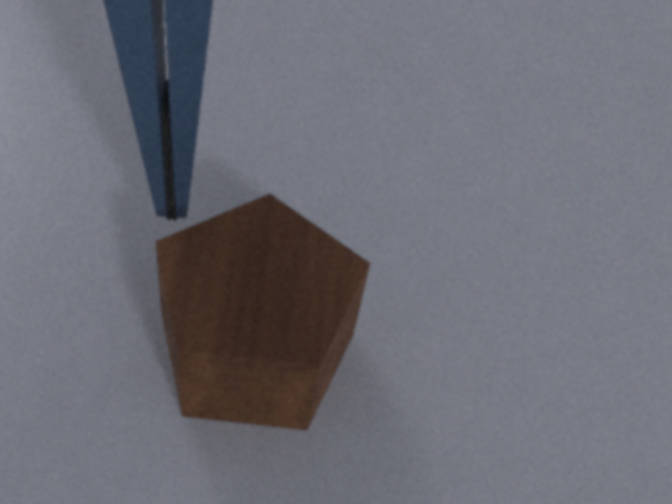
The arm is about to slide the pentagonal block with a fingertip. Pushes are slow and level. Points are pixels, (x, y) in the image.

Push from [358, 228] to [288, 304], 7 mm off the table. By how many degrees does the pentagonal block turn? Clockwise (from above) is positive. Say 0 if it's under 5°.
0
